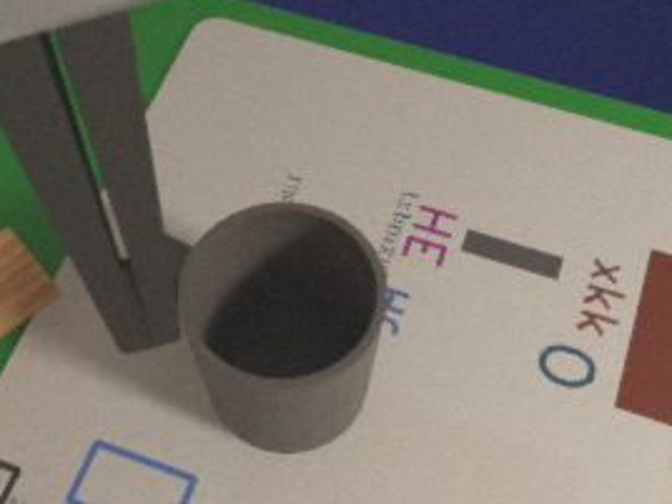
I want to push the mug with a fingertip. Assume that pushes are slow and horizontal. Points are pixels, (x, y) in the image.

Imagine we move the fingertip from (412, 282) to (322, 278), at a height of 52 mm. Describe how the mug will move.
It slides, and turns counterclockwise by about 15° (seen from above).
